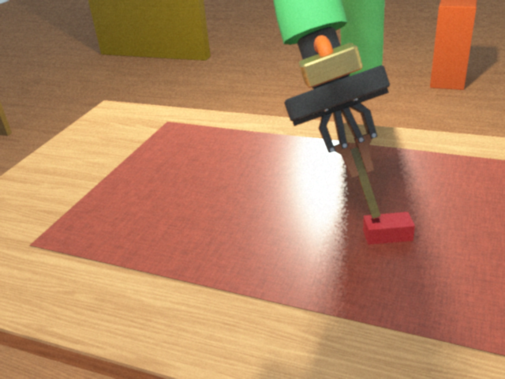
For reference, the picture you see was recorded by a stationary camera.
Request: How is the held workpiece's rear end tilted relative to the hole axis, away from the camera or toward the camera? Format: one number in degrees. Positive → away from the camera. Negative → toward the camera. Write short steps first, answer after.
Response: If it were straight, the held workpiece would be seen about 54° from end-on
It's seen about 78° from end-on
Its rear end leans 78 - 54 = 24° away from the camera, so its tip points toward the camera
So: +24

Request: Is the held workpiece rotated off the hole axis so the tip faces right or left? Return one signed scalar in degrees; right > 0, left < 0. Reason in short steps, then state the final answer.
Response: Tip at (376, 216)
50 mm back along its center line: (362, 176)
If it were straight, that would be at (378, 180)
The difference has a component of 16.1 px left
At about 0.89 px/mm, that's 16.1 / 0.89 = 18.1 mm
Its rear end leans asin(18.1 / 50) = 21° that way, so its tip points right
So: +21
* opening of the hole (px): (375, 220)
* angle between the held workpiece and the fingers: 0°
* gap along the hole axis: 4.9 mm
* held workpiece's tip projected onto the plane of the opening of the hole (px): (375, 219)
